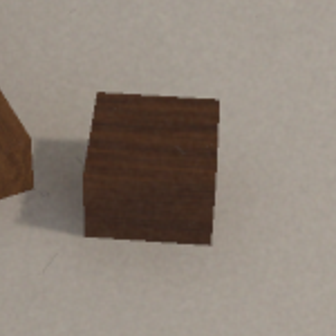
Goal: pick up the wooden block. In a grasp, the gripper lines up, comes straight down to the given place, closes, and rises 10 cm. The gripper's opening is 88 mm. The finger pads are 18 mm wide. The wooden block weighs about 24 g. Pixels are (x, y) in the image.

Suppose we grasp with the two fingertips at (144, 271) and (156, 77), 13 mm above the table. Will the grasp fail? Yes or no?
No
